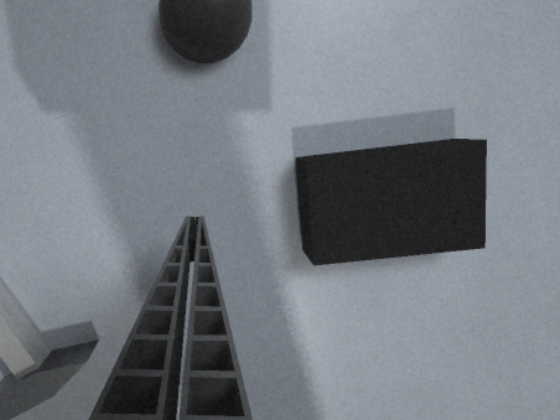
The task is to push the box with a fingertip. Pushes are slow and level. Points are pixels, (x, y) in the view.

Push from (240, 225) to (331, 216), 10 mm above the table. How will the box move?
It slides along with almost no turn.
